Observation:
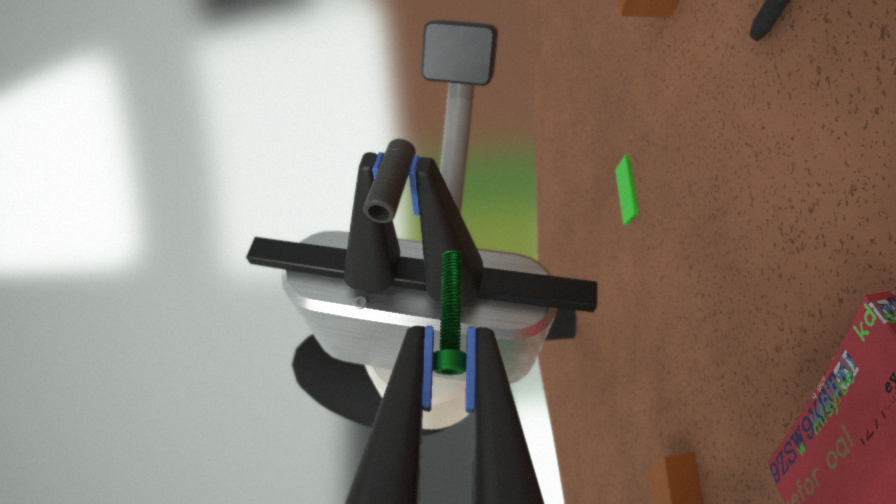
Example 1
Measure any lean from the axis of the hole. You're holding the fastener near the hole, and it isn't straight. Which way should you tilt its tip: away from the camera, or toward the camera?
away
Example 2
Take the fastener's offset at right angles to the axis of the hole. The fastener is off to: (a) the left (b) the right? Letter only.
b
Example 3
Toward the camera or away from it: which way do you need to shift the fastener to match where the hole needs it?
Toward
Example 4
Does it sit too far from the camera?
Yes.
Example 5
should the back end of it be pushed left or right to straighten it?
left
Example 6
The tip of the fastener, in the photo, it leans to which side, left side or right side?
left
